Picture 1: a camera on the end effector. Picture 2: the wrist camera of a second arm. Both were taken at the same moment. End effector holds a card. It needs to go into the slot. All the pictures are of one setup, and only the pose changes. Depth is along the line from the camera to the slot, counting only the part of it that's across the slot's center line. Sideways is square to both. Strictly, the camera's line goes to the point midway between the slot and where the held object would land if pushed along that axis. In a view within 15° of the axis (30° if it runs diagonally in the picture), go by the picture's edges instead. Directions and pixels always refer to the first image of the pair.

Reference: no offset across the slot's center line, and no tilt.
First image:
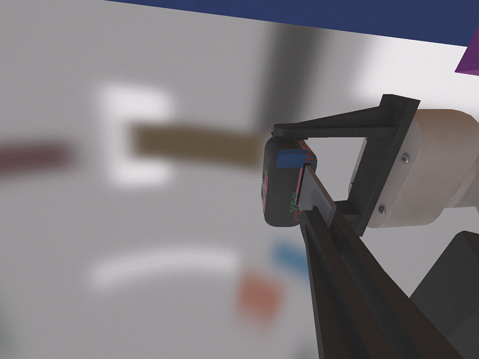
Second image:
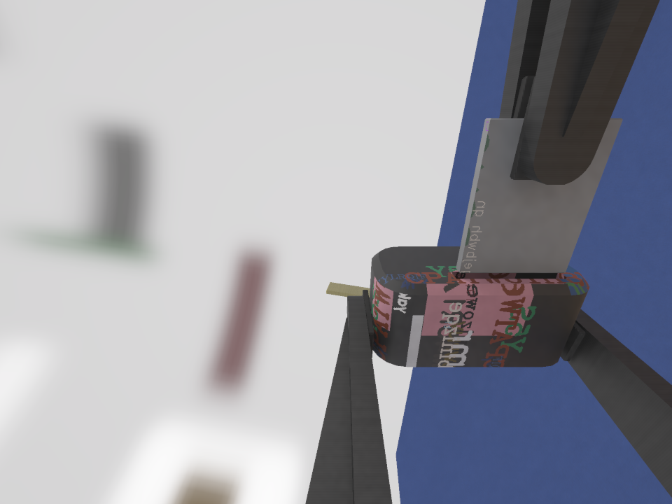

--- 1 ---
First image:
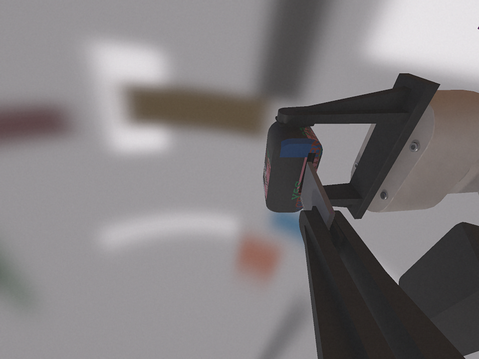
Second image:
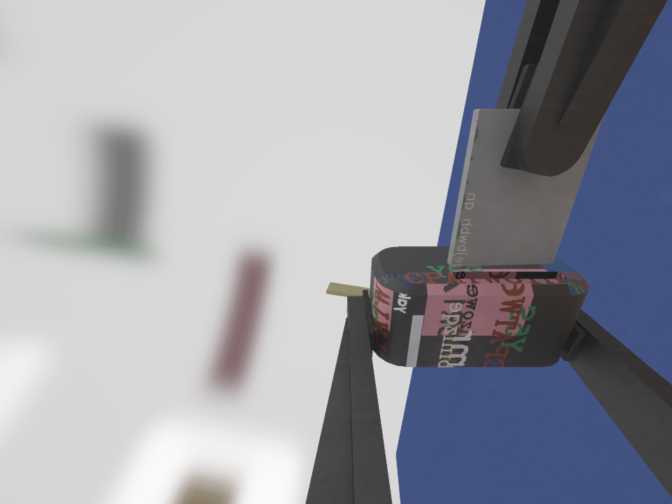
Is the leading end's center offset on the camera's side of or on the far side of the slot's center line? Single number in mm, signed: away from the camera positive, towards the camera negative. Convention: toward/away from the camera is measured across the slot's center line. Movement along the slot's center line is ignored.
1.7
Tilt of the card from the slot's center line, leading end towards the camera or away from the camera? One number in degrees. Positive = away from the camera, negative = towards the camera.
0
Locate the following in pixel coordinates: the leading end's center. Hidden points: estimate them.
[305, 181]

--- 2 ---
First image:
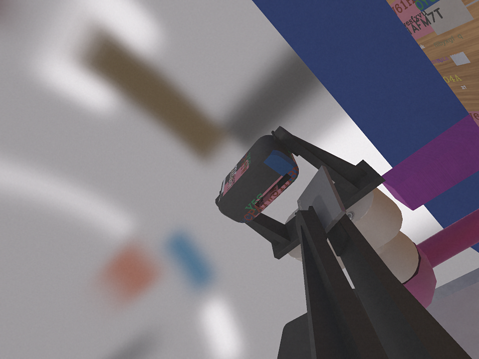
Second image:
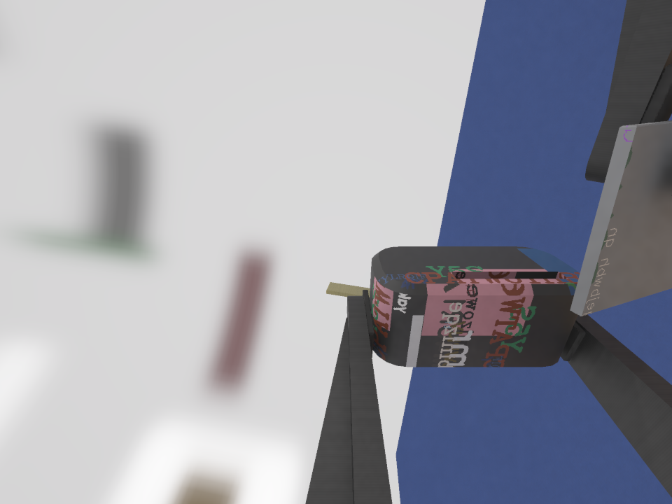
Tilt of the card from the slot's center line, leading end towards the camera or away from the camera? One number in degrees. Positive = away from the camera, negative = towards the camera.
0
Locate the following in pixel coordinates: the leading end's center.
[310, 184]
